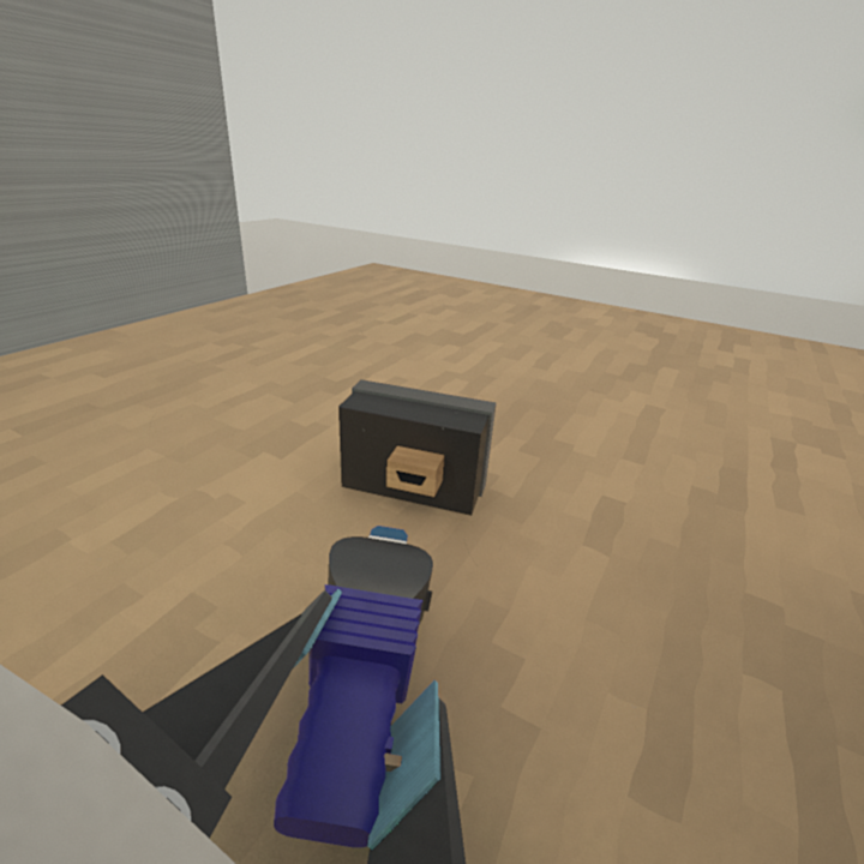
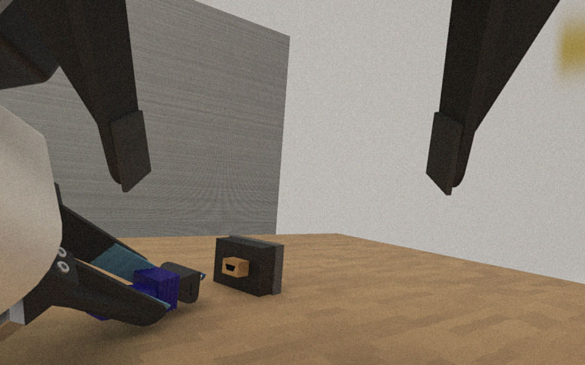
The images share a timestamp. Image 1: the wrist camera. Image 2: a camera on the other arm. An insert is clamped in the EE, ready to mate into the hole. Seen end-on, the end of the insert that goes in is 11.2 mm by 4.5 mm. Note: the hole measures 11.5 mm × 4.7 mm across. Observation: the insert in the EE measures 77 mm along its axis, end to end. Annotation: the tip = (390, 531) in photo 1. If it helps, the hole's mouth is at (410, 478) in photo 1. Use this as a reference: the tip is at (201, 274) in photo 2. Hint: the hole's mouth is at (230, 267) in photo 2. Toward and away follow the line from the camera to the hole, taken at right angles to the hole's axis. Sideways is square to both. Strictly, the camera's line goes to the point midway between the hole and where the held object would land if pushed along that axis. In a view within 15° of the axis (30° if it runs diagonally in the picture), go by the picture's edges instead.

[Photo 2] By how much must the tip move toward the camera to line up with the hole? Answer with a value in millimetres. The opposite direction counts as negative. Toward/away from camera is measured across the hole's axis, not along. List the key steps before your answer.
Photo 2: tip at (201, 274), hole at (230, 267)
Photo 1: tip at (390, 531), hole at (410, 478)
Let g be the gap along the axis, d the offset away from photo 2's camera, and s the offset downward in photo 2
s ≈ 1.8 mm
In photo 2 it looks 19.8 mm out along the axis: 0.76 g + 0.64 d = 19.8
In photo 1 it looks 2.7 mm across the axis (right is positive): -0.77 d + 0.64 s = 2.7
Solving: g = 27.7 mm, d = -2.0 mm
Final answer: -2.0
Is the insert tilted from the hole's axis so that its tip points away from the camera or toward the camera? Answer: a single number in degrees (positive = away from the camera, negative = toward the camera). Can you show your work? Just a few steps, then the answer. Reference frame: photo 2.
Tip at (201, 274)
30 mm back along its center line: (167, 285)
If it were straight, that would be at (161, 281)
The difference has a component of 4.5 px toward the camera
At about 0.88 px/mm, that's 4.5 / 0.88 = 5.1 mm
Its tail end leans asin(5.1 / 30) = 10° that way, so its tip points away from the camera
Final answer: 10
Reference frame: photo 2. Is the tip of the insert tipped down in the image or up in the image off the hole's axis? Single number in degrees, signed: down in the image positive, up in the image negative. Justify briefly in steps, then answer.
Tip at (201, 274)
30 mm back along its center line: (167, 285)
If it were straight, that would be at (161, 281)
The difference has a component of 5.3 px down in the image
At about 1.64 px/mm, that's 5.3 / 1.64 = 3.2 mm
Its tail end leans asin(3.2 / 30) = 6° that way, so its tip points up in the image
Final answer: -6
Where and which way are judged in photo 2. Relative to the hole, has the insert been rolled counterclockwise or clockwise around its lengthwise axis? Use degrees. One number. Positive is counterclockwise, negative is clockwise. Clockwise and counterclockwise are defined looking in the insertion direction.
-5
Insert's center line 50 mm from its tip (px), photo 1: (355, 686)
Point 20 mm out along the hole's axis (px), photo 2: (208, 271)
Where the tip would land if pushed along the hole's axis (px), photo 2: (232, 269)
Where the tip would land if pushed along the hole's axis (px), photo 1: (417, 482)
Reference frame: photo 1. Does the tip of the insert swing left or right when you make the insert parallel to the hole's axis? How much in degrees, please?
Right, 12°
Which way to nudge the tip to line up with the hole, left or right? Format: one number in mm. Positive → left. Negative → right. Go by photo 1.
2.6
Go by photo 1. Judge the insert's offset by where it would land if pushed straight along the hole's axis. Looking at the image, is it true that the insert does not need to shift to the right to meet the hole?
Yes
